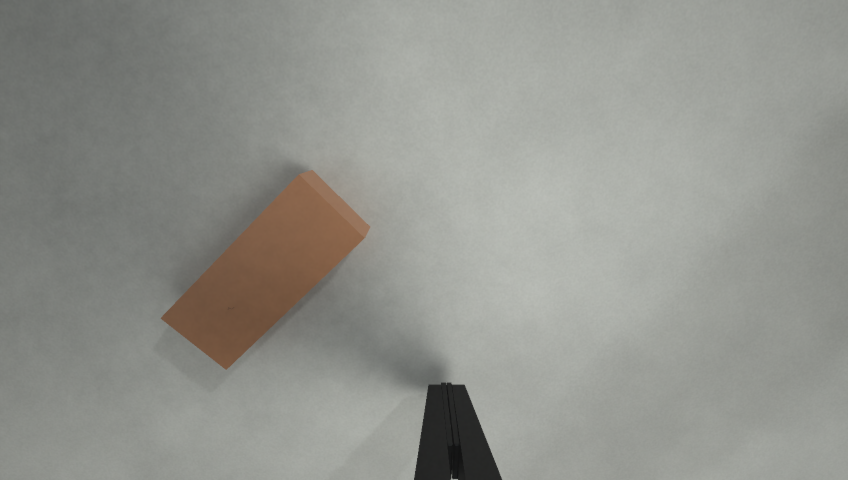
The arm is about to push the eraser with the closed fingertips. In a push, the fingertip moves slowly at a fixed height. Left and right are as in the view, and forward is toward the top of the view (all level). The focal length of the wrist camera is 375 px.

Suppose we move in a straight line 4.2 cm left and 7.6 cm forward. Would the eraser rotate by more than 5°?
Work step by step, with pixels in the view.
The push goes from (445, 397) to (288, 149).
In the view, it goes mostly up.
The center of mass is at (268, 271).
The push's line passes right of the center of mass.
Pushing up, right of the center of mass, turns it counterclockwise.
Answer: Yes.

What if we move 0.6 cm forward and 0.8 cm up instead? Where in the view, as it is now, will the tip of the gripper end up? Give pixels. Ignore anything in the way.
(448, 399)
